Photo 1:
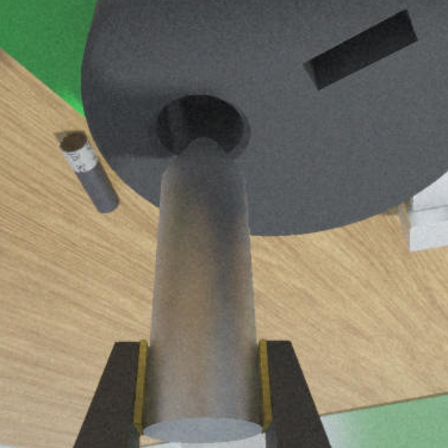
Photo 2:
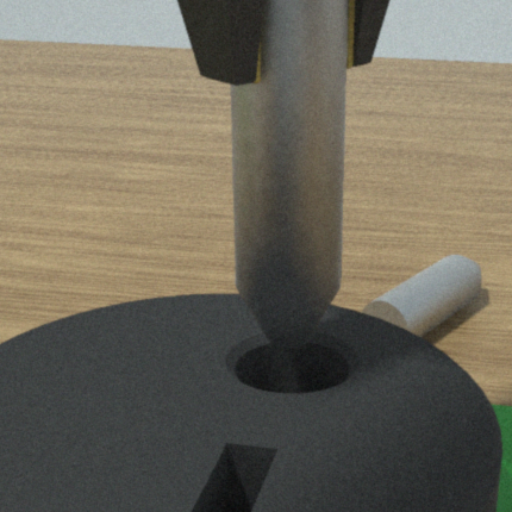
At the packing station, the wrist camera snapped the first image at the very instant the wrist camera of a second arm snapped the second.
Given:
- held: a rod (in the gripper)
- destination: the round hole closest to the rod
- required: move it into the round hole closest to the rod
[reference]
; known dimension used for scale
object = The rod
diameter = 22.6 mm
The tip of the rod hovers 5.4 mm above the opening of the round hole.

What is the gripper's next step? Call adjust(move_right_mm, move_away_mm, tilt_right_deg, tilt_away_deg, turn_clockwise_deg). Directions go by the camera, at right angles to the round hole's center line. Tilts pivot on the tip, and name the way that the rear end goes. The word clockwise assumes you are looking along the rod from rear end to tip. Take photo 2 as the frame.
adjust(0.9, 0.9, 0, 0, 0)
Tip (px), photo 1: [204, 148]
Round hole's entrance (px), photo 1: [199, 134]
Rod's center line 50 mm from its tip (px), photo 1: [203, 310]
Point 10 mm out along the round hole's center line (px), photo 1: [199, 160]
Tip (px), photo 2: [288, 339]
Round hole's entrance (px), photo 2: [292, 359]
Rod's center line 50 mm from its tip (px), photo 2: [288, 114]
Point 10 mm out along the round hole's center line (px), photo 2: [292, 319]
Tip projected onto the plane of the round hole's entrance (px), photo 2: [288, 361]
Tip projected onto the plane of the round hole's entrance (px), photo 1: [204, 134]
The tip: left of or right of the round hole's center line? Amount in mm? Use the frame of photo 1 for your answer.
Right, 1 mm
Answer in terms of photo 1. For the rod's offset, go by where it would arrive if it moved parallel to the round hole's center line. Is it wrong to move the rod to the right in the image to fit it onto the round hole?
Yes
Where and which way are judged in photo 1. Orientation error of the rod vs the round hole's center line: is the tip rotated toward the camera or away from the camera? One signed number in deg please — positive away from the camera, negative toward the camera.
0
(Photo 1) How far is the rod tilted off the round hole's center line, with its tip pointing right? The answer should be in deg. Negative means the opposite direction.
0
